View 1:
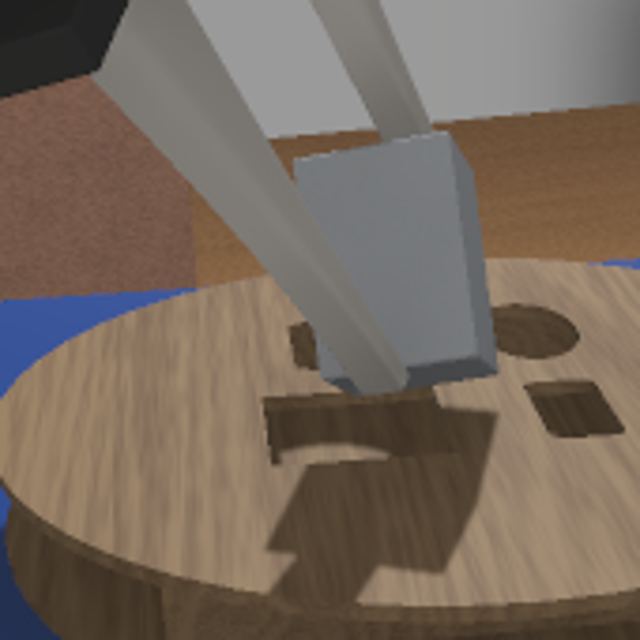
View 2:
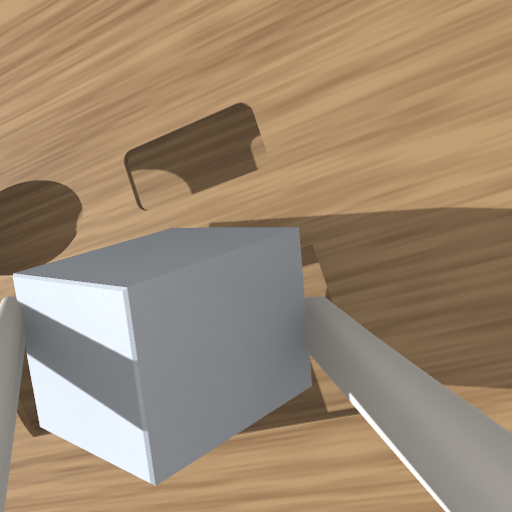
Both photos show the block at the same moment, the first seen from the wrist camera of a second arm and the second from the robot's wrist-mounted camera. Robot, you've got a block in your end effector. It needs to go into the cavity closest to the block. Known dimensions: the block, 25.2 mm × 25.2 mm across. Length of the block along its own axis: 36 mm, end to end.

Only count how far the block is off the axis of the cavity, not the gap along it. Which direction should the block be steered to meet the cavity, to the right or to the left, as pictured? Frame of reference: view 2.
It should be steered to the right.
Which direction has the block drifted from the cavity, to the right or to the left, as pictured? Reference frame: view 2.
It has drifted to the left.
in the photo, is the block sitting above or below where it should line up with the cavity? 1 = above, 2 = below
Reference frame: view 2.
1
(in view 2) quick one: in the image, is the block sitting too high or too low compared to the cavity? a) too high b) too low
a
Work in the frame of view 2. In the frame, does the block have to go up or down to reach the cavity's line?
It has to go down in the frame.
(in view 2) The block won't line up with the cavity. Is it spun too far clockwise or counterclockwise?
It's spun 16° too far clockwise.
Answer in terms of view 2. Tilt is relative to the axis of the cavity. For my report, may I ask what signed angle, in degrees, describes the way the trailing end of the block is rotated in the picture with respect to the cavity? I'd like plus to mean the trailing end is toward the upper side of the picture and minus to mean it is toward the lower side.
-11°
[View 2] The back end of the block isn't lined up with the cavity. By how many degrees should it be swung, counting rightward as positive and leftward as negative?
+27°
